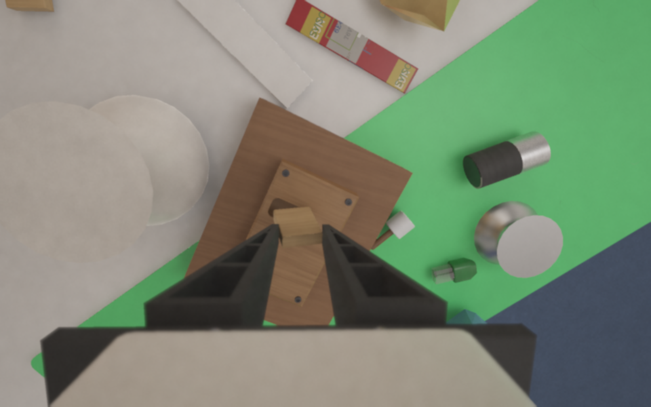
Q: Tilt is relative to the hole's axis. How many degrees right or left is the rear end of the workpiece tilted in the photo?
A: 16° right.
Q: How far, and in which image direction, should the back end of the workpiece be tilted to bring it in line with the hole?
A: 16° to the left
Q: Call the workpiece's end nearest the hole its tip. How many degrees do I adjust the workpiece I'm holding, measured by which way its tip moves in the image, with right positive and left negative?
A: 16°
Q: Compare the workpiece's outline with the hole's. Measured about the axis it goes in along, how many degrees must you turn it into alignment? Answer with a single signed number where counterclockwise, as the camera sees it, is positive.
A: -24 degrees
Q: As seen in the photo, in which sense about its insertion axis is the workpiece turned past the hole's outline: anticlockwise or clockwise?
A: anticlockwise
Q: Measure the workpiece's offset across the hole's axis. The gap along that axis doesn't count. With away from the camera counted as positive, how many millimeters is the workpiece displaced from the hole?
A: -2 mm
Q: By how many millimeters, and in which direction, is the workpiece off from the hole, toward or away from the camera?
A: 2 mm toward the camera
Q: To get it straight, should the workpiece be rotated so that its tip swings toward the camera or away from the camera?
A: Away from the camera
